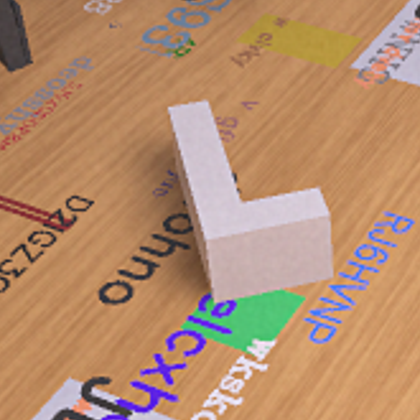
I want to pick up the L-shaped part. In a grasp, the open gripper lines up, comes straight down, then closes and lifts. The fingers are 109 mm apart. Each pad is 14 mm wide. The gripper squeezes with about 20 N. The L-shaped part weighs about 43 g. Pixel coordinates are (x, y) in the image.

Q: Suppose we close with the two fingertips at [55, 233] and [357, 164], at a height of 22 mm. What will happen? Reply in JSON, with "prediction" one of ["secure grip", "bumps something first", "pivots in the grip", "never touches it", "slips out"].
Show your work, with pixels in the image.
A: Way in: clear.
The fingers overlap it by 7 mm from their tips.
Width at the pads: 15 mm
Once gripped, the pads press on it head-on.
Weight: about 43 g
Center of mass: [230, 208], 5 mm horizontally from the middle of where it's gripped
The pads can hold that.
Answer: {"prediction": "secure grip"}
